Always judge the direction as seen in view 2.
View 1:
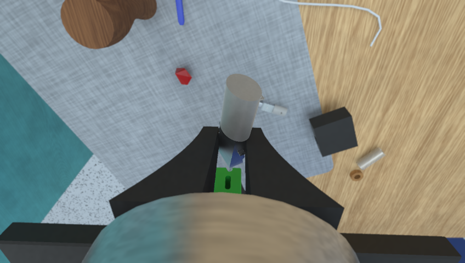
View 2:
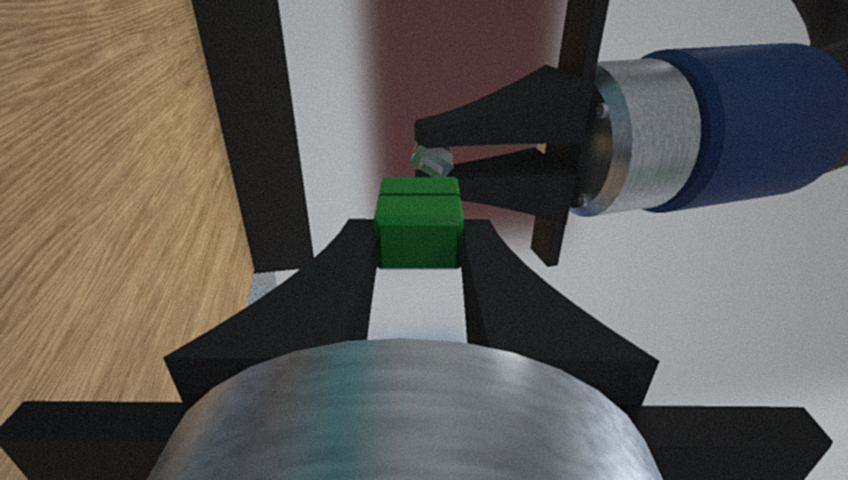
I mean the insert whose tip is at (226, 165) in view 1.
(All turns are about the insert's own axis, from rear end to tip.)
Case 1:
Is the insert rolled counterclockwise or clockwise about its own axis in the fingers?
clockwise

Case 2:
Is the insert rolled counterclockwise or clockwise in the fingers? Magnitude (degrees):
31° clockwise
